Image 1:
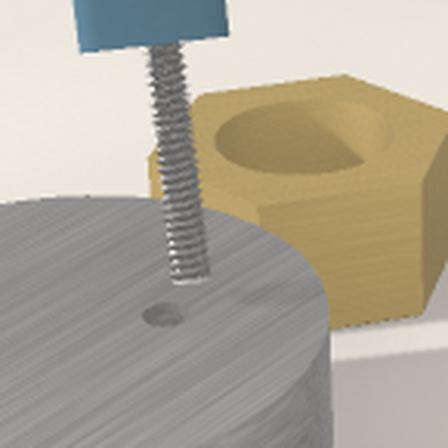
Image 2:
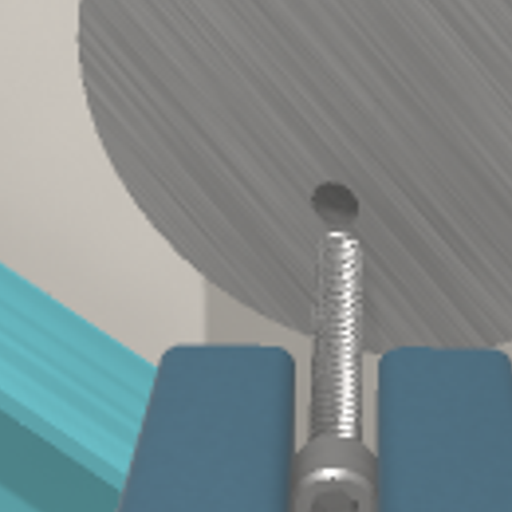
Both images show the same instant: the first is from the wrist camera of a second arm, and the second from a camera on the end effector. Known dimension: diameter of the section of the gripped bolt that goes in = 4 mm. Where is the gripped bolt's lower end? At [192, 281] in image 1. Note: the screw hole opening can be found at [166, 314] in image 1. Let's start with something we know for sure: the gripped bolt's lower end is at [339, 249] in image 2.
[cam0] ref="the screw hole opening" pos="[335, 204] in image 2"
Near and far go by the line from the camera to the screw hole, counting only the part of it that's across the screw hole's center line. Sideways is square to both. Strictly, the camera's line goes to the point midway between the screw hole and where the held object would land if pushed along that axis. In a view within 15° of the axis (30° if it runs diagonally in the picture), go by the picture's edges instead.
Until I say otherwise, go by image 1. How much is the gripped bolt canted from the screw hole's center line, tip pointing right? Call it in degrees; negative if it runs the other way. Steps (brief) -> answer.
Tip at [192, 281]
20 mm back along its center line: [165, 62]
If it were straight, that would be at [176, 78]
The difference has a component of 9.3 px left
At about 11.38 px/mm, that's 9.3 / 11.38 = 0.8 mm
Its tail end leans asin(0.8 / 20) = 2° that way, so its tip points right
Final answer: 2
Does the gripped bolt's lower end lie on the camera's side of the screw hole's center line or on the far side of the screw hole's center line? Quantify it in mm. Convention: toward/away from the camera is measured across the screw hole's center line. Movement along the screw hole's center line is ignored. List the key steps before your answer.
Image 1: tip at [192, 281], screw hole at [166, 314]
Image 2: tip at [339, 249], screw hole at [335, 204]
Let g be the gap along the axis, d the offset away from image 1's camera, and s the offset to the right in image 1
s ≈ 2.6 mm
In image 1 it looks 2.8 mm out along the axis: 0.87 g + 0.5 d = 2.8
In image 2 it looks 2.3 mm across the axis (right is positive): 0.91 d + 0.42 s = 2.3
Solving: g = 2.5 mm, d = 1.3 mm
Final answer: far side, 1.3 mm
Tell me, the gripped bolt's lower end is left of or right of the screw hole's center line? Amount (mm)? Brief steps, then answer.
Tip at [192, 281], screw hole at [166, 314]
Gap along the axis ≈ 2.5 mm
Pushed straight in, it lands at [193, 304]
Its miss has a component of 28.2 px right
Scale that way ≈ 10.98 px/mm
Offset = 28.2 / 10.98 = 2.6 mm
Final answer: right, 2.6 mm
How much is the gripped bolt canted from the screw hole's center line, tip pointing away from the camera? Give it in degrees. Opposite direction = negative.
-20
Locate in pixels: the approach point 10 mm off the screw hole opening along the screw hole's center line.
[158, 216]
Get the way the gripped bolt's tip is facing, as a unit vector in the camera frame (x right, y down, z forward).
[0.11, 0.99, 0.12]
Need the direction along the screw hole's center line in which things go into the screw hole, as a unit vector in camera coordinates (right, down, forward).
[0.05, 0.89, 0.45]
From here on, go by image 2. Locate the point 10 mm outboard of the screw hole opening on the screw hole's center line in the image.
[291, 273]
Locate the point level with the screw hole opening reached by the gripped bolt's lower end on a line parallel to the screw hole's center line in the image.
[349, 232]
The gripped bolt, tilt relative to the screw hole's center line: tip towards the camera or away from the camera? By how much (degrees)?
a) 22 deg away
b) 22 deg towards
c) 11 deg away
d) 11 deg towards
c
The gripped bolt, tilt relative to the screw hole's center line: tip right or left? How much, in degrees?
left, 17 deg
